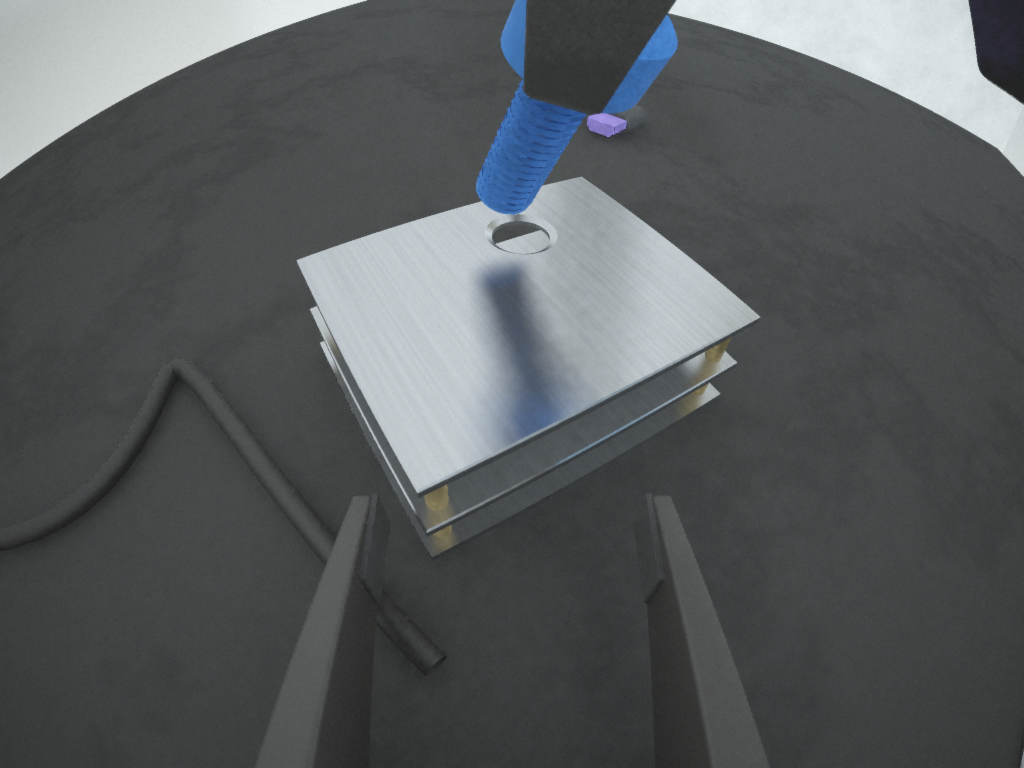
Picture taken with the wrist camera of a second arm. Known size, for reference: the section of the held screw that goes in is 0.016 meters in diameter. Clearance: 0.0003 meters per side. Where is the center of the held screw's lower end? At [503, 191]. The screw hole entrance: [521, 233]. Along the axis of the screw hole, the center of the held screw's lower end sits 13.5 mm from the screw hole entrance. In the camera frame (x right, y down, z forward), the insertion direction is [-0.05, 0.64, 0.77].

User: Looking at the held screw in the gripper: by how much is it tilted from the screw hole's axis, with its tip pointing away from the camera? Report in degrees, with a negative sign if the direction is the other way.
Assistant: 22
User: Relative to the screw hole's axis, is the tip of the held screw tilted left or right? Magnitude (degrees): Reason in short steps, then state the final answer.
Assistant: Tip at [503, 191]
30 mm back along its center line: [544, 115]
If it were straight, that would be at [509, 85]
The difference has a component of 36.1 px right
At about 4.41 px/mm, that's 36.1 / 4.41 = 8.2 mm
Its upper end leans asin(8.2 / 30) = 16° that way, so its tip points left
So: left, 16°
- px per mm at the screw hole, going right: 3.6
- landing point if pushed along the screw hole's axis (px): [501, 233]
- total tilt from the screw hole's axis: 27°
